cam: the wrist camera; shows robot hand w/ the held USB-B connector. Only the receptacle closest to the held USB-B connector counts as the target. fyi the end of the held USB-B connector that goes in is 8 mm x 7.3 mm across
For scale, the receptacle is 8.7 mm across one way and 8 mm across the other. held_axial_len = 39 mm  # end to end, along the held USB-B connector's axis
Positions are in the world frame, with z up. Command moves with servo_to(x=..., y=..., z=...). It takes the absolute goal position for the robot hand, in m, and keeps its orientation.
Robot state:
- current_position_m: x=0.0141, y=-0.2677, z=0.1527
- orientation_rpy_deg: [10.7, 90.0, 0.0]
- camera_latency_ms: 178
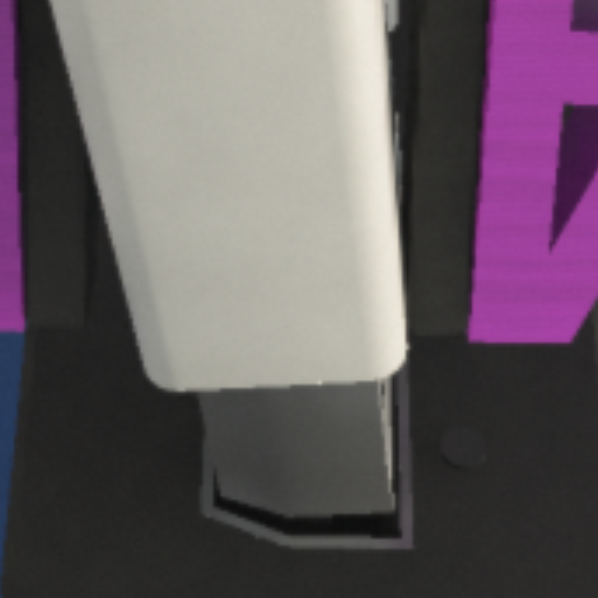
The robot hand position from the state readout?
x=0.0141, y=-0.2677, z=0.1527
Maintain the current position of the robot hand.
servo_to(x=0.0141, y=-0.2677, z=0.1527)
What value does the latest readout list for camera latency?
178 ms
